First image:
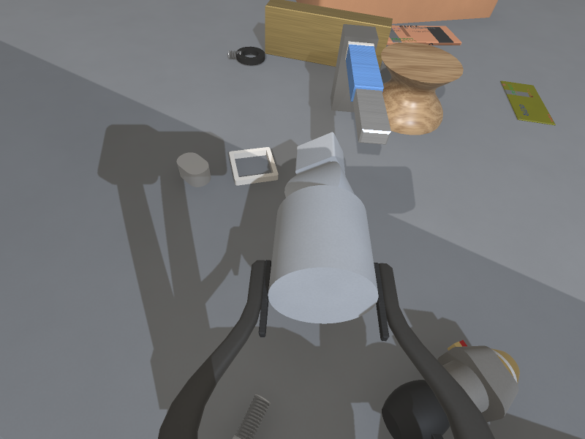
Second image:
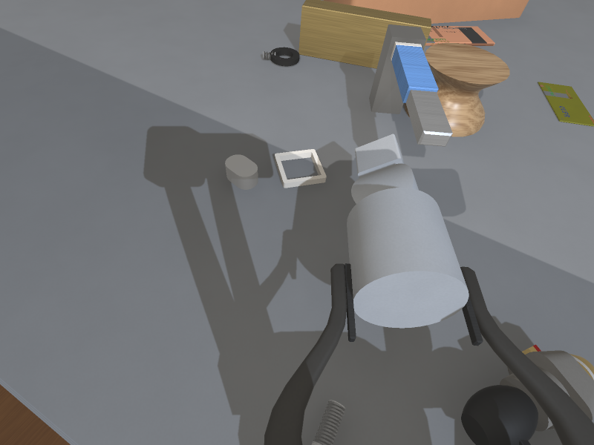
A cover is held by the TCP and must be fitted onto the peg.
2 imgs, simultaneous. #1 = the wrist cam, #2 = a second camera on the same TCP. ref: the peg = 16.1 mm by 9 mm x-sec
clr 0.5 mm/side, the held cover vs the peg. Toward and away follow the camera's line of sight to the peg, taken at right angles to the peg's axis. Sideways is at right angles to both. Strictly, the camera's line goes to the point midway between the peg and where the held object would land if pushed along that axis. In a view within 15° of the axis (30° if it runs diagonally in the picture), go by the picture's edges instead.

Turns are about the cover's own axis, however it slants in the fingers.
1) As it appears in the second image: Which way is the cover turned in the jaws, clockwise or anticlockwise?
Anticlockwise

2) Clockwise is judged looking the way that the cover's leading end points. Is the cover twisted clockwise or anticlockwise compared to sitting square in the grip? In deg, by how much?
Anticlockwise, 27 degrees
